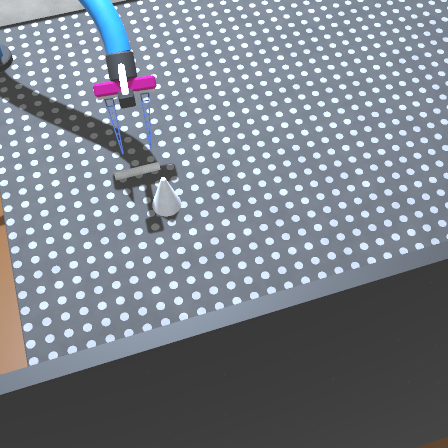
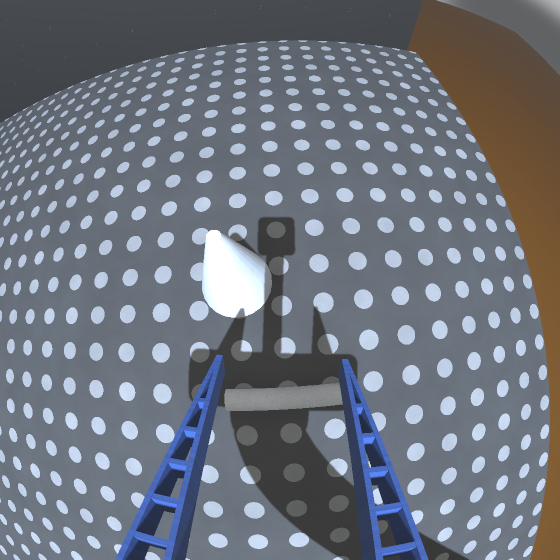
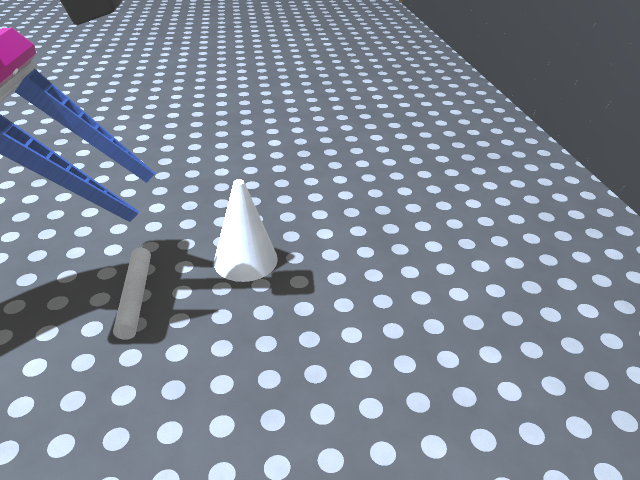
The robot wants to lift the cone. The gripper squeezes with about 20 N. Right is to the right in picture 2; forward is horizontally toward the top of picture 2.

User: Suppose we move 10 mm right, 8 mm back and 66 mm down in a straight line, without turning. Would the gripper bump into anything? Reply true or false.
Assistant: false
